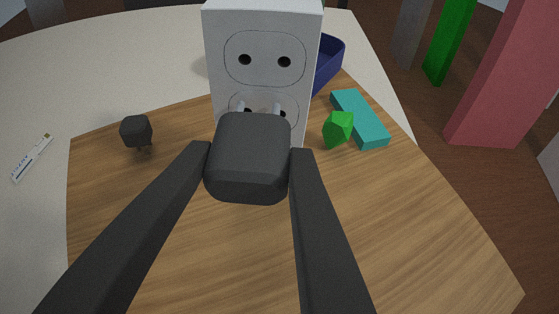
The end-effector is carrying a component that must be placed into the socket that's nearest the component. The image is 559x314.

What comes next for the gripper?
Shift the component 3.3 mm right and 7.9 mm away from the camera. Then guide it straight in.
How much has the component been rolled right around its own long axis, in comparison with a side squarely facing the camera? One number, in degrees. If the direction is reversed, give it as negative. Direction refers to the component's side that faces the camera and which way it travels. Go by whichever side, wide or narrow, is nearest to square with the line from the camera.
-8
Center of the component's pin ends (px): (258, 104)
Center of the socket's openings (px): (263, 113)
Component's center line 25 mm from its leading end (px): (253, 137)
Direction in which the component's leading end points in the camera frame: [0.06, -0.77, 0.63]
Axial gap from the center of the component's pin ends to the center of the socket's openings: 2.1 mm
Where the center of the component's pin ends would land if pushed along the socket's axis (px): (259, 101)
